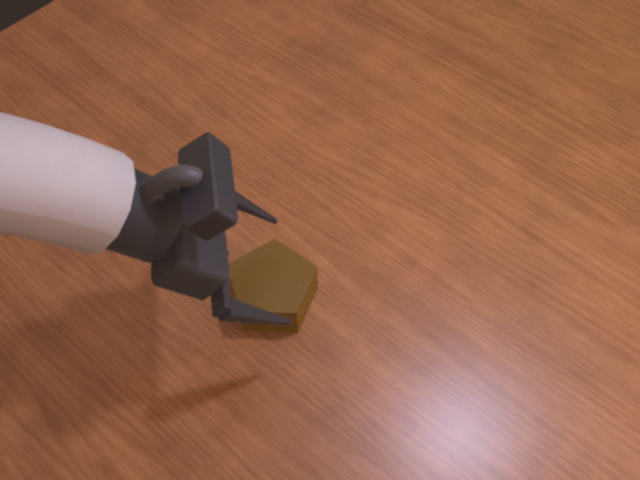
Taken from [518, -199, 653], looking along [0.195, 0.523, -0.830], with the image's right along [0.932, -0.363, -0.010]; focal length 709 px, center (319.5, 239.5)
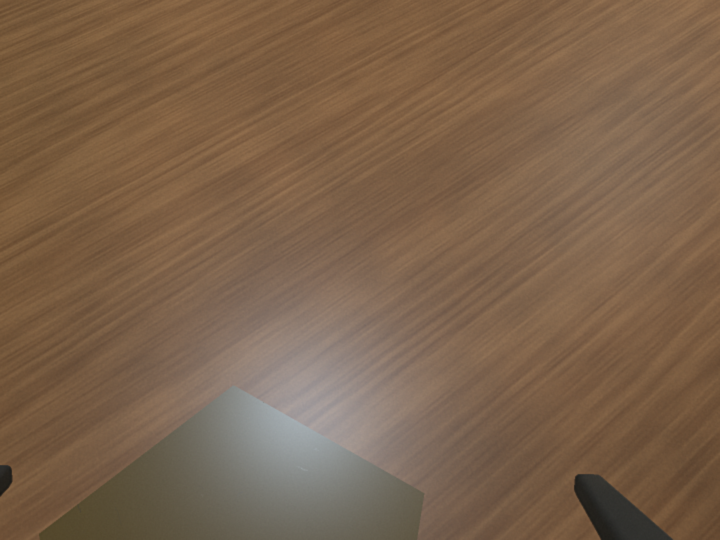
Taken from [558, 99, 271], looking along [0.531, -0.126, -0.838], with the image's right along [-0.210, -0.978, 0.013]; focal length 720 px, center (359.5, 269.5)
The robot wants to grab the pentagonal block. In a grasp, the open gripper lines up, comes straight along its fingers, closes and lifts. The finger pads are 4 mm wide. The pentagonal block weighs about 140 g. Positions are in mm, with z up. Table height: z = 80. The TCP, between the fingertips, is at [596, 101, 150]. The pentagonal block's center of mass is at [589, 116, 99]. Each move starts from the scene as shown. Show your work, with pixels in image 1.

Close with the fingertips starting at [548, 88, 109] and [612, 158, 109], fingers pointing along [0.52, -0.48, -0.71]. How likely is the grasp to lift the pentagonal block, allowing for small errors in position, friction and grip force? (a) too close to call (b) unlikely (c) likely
Open fingertips: [237, 324] and [281, 238]
Their height above the table: 29 mm
Way in: clear.
The fingers overlap it by 14 mm from their tips.
Width at the pads: 79 mm
Once gripped, the pads press on it head-on.
Weight: about 140 g
Center of mass: [272, 288]
The pads can hold that.
Answer: c

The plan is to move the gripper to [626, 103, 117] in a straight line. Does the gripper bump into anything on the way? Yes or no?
Path of the gripper's tip: [282, 269] to [316, 276]
Height above the table: 70 mm to 37 mm
Nothing is in the way.
Answer: No

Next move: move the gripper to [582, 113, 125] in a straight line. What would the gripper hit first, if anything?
Path of the gripper's tip: [282, 269] to [265, 278]
Height above the table: 70 mm to 45 mm
Nothing is in the way.
Answer: Nothing

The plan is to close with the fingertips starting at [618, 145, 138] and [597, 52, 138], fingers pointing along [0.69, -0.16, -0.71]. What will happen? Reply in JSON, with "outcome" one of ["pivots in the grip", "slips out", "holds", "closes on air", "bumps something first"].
Open fingertips: [290, 229] and [305, 324]
Their height above the table: 58 mm
Way in: clear.
Between the pads: nothing. They close 26 mm to the side of it.
Answer: {"outcome": "closes on air"}

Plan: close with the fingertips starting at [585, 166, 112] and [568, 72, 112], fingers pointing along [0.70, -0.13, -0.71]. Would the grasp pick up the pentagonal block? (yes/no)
Open fingertips: [250, 238] and [265, 329]
Their height above the table: 32 mm
Way in: clear.
The fingers overlap it by 10 mm from their tips.
Width at the pads: 63 mm
Once gripped, the pads press on it about 20° from head-on.
Weight: about 140 g
Center of mass: [272, 288]
The pads can hold that.
Answer: yes

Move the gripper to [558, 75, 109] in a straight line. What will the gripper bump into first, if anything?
Path of the gripper's tip: [282, 269] to [253, 333]
Height above the table: 70 mm to 29 mm
After 47 mm, a finger hits the pentagonal block at [253, 271].
Answer: The pentagonal block
